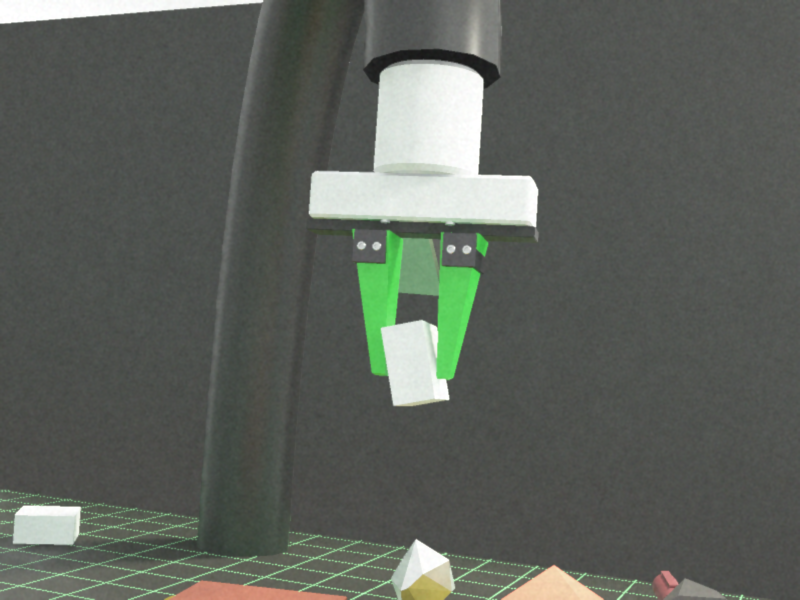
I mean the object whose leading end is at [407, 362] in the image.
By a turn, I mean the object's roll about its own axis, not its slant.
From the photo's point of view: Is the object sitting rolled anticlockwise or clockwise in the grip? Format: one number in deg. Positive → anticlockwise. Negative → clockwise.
14

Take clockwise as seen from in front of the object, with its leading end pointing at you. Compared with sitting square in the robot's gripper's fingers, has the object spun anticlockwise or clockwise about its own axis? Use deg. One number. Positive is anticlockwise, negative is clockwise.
14

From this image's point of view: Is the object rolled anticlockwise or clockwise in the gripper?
anticlockwise
